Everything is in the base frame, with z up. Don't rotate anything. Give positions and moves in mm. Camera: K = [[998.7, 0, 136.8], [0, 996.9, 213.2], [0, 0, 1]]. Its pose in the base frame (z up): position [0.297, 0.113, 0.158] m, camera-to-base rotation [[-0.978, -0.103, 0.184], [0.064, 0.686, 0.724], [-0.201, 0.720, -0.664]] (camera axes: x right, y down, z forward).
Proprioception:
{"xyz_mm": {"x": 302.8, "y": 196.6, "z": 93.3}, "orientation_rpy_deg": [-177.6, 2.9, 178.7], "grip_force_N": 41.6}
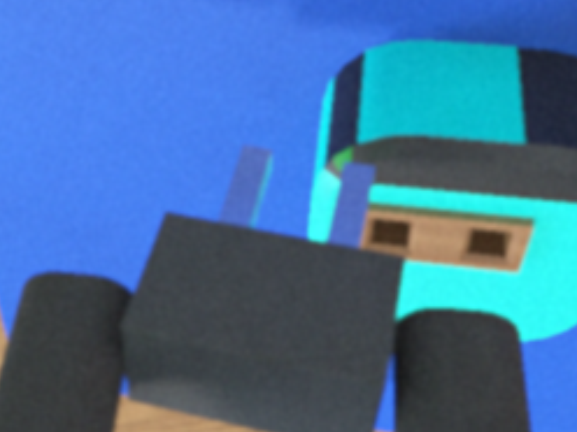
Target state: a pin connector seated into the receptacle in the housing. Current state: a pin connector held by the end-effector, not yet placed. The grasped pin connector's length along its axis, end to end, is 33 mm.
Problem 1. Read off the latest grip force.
41.6 N
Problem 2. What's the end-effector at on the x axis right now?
302.8 mm
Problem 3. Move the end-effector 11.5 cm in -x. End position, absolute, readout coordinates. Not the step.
{"x": 187.8, "y": 196.6, "z": 93.3}
